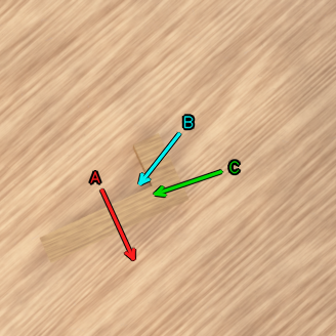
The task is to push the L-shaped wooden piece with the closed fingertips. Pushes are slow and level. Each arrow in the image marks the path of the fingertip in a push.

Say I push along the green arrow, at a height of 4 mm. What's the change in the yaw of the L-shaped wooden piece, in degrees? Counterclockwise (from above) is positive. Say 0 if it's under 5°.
0
